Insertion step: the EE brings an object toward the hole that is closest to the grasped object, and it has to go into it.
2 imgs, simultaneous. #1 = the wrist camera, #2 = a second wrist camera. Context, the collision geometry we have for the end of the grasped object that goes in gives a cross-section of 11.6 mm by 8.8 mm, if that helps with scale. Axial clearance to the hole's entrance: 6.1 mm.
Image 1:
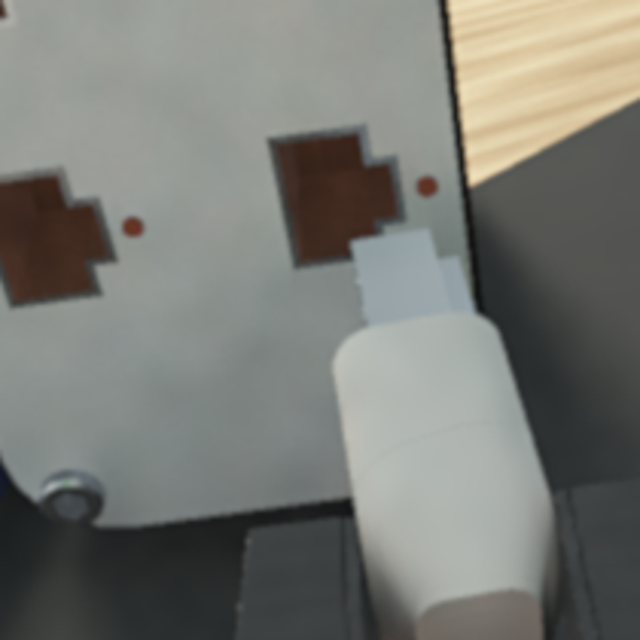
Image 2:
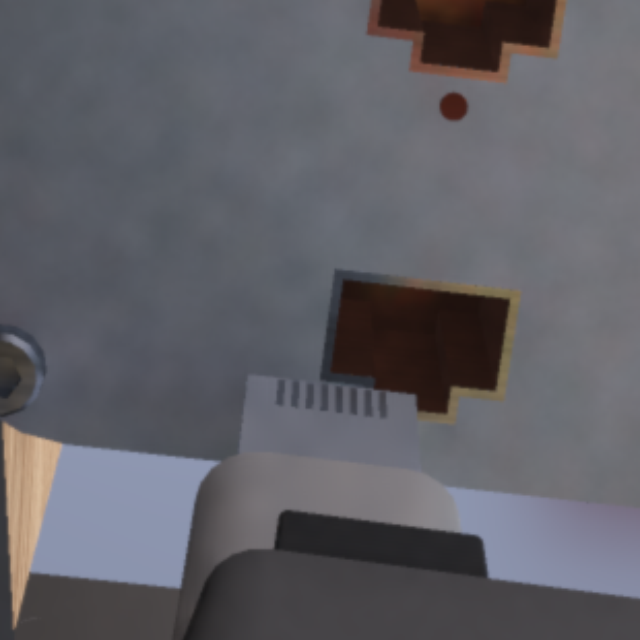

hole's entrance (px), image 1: (329, 199)
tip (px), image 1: (397, 289)
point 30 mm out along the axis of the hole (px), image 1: (338, 418)
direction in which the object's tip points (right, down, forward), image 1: [-0.15, -0.61, 0.78]
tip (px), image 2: (325, 425)
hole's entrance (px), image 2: (420, 335)
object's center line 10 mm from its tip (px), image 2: (323, 505)
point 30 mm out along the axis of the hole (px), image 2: (447, 545)
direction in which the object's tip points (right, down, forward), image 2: [-0.02, -0.25, 0.97]
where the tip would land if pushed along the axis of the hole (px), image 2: (325, 388)
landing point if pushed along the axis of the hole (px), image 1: (393, 250)
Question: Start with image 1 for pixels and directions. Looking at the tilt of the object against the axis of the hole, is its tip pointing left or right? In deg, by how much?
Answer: left, 4°
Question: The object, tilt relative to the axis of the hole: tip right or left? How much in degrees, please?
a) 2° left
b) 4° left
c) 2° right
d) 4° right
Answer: b
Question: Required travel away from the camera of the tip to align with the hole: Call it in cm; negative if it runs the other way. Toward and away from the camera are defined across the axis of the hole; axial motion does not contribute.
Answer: -0.58
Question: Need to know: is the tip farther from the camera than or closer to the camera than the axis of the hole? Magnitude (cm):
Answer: farther, 0.58 cm
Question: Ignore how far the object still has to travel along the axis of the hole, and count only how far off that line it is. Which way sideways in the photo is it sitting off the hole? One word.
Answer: right
